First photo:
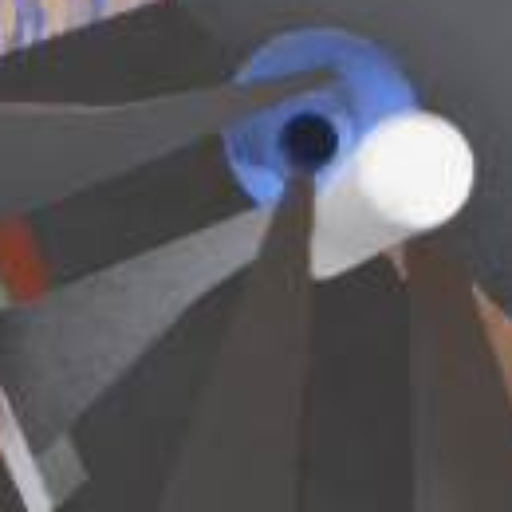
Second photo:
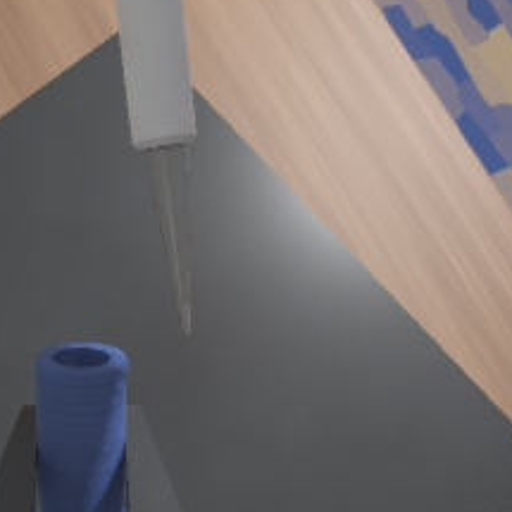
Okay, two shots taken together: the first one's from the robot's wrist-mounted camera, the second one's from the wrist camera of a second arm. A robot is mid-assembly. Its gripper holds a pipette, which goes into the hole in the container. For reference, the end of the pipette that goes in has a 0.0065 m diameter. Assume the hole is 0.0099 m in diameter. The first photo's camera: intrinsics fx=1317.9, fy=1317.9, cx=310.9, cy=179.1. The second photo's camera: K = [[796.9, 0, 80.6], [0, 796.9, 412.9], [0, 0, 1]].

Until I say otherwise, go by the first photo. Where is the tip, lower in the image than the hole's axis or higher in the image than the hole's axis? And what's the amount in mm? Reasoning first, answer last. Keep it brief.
Tip at [303, 258], hole at [308, 143]
Gap along the axis ≈ 6.4 mm
Pushed straight in, it lands at [304, 252]
Its miss has a component of 109.7 px down in the image
Scale that way ≈ 6.2 px/mm
Offset = 109.7 / 6.2 = 17.7 mm
So: lower, 17.7 mm

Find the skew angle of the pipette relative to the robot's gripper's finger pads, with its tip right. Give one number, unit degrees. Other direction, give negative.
-7

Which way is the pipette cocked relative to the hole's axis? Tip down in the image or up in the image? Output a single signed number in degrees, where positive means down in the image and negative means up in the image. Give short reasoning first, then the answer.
Tip at [303, 258]
50 mm back along its center line: [340, 228]
If it were straight, that would be at [284, 316]
The difference has a component of 86.7 px up in the image
At about 8.36 px/mm, that's 86.7 / 8.36 = 10.4 mm
Its tail end leans asin(10.4 / 50) = 12° that way, so its tip points down in the image
So: 12

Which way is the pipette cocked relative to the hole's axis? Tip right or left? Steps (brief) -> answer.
Tip at [303, 258]
50 mm back along its center line: [340, 228]
If it were straight, that would be at [284, 316]
The difference has a component of 55.5 px right
At about 8.43 px/mm, that's 55.5 / 8.43 = 6.6 mm
Its tail end leans asin(6.6 / 50) = 8° that way, so its tip points left
So: left
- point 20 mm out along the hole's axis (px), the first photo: [302, 150]
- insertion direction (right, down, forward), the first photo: [0.04, -0.08, 1.00]
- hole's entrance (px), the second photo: [81, 357]
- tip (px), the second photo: [186, 334]
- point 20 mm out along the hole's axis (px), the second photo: [81, 234]
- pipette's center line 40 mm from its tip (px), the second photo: [154, 56]
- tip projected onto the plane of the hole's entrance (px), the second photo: [184, 373]
